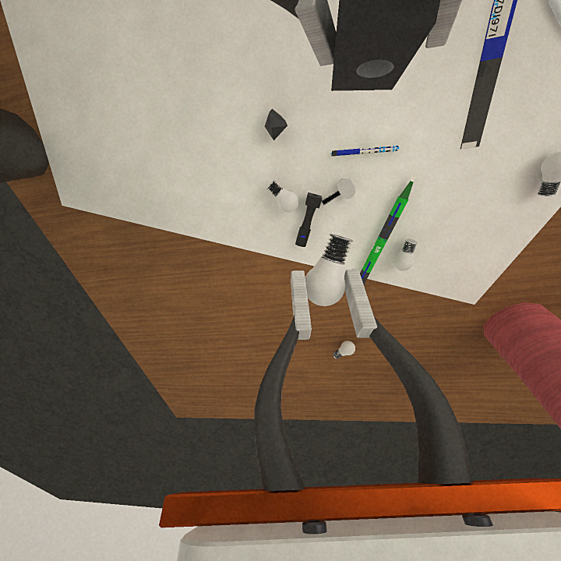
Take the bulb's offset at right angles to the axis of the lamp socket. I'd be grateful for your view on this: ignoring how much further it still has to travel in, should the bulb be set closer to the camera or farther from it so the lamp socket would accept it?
closer

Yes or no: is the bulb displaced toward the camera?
No

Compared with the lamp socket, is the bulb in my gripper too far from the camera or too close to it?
It's too far from the camera.

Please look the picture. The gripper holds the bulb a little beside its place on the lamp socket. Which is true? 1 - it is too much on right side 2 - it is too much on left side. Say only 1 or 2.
2

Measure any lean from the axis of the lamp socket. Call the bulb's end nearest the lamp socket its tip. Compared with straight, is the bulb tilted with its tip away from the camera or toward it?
It's tilted with its tip away from the camera.

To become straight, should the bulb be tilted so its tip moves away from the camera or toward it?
It should be tilted so its tip moves toward the camera.

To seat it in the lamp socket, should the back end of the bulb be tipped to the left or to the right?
right

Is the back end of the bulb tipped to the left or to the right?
left

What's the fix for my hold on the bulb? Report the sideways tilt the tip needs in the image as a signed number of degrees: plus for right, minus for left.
-12°
